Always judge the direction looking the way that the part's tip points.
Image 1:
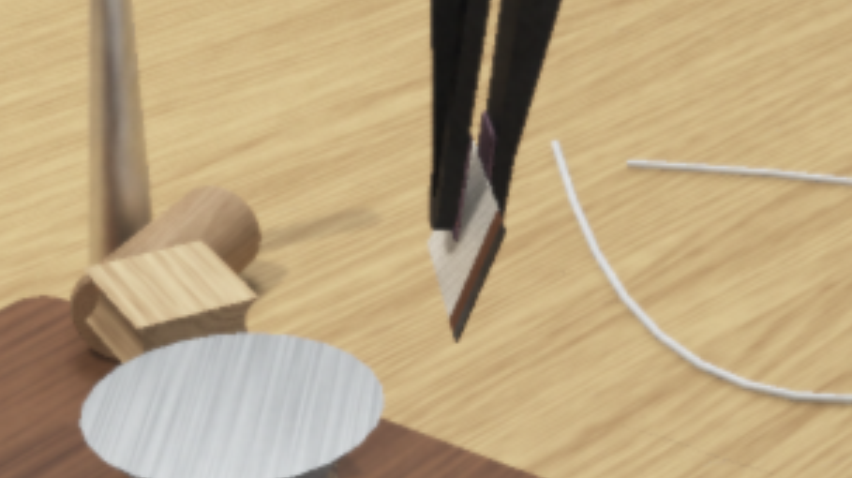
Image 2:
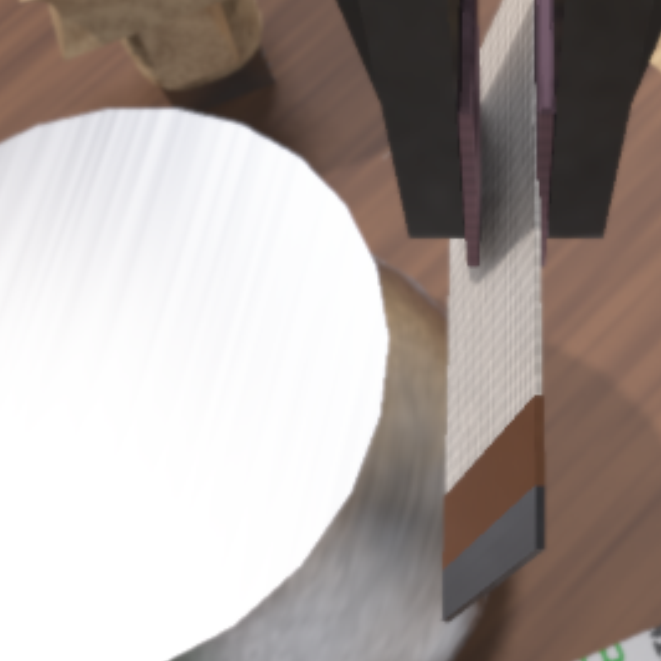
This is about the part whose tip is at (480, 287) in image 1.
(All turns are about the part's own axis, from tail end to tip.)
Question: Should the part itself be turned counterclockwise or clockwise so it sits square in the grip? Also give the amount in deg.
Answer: 14 degrees clockwise

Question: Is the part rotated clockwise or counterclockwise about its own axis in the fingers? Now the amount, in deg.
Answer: 14 degrees counterclockwise
